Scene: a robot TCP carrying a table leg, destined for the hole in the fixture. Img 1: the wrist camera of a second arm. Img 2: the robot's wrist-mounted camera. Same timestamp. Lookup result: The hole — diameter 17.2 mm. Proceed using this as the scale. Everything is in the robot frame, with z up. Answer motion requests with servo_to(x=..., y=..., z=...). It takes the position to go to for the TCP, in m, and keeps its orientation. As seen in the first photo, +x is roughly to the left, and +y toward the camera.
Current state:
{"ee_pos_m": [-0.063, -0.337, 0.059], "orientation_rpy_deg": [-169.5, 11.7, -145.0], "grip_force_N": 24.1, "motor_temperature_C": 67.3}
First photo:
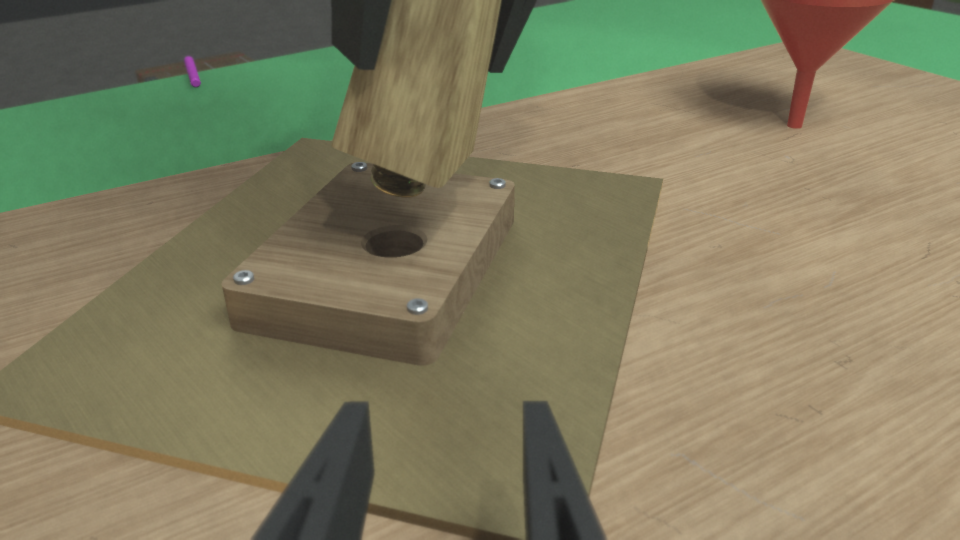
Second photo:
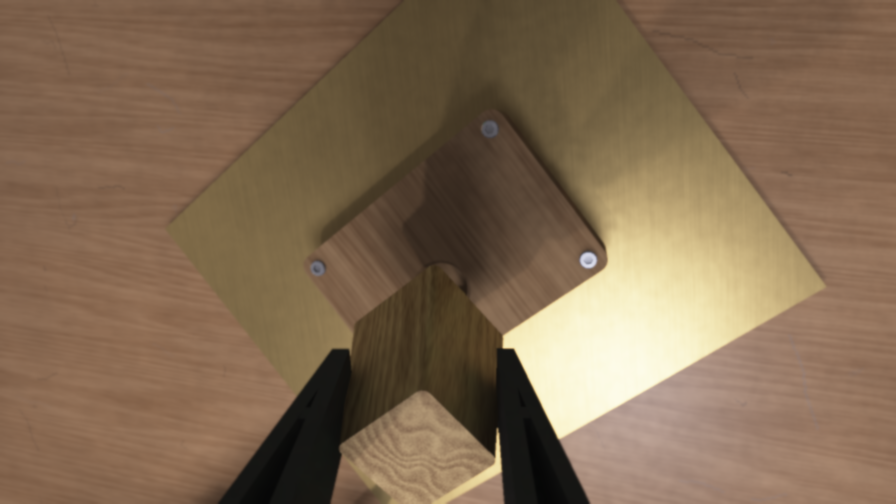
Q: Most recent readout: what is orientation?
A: [-169.5, 11.7, -145.0]
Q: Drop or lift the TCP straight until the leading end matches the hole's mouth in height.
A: servo_to(x=-0.063, y=-0.337, z=0.040)
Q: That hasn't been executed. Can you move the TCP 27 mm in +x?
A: servo_to(x=-0.036, y=-0.337, z=0.059)
